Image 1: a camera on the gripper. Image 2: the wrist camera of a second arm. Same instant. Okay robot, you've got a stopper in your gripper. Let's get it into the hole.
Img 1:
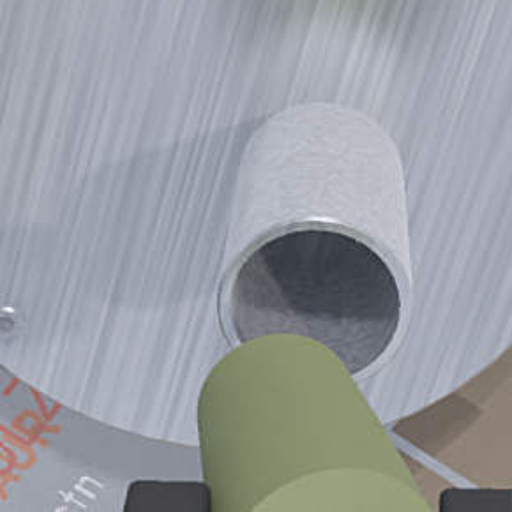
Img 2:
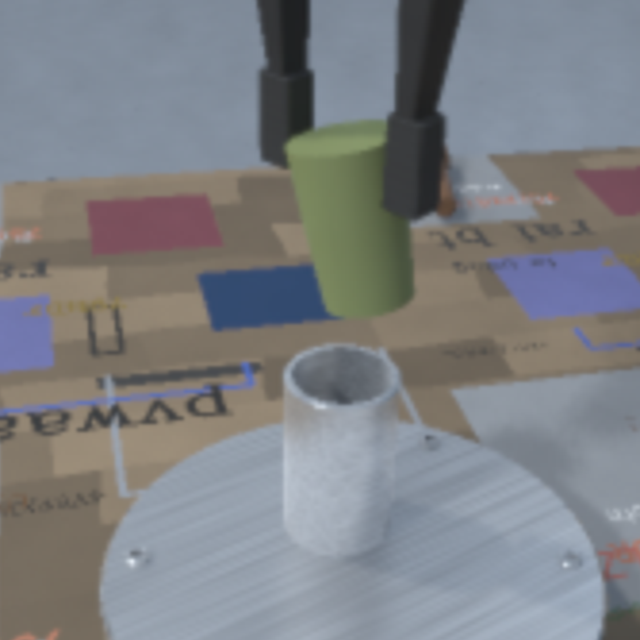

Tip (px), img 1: (276, 406)
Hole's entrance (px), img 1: (315, 307)
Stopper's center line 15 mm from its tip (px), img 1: (299, 473)
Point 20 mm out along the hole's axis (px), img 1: (311, 390)
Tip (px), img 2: (370, 298)
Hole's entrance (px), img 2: (342, 374)
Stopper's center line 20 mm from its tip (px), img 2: (354, 203)
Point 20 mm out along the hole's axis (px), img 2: (345, 292)
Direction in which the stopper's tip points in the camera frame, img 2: [0.15, 0.85, 0.51]
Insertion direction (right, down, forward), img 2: [-0.05, 0.80, 0.60]
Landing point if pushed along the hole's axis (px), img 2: (365, 376)
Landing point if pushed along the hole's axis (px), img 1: (282, 326)

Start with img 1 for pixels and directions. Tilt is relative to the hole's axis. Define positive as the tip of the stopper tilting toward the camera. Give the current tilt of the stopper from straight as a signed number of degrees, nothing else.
-4

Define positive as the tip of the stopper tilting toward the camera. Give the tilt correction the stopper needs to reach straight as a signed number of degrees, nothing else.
4

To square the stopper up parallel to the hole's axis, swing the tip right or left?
Right

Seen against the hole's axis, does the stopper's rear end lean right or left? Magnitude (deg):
12° right

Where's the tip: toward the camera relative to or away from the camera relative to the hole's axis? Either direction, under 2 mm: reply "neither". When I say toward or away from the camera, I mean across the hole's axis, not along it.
Away

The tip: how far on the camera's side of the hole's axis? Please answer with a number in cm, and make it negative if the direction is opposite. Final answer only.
-0.3

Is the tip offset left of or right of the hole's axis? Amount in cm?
0.4 cm left

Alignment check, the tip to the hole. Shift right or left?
Right

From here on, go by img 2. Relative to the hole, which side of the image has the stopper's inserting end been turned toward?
Right

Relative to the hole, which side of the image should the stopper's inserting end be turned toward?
Left

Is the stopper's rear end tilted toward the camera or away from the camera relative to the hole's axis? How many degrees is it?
6° away
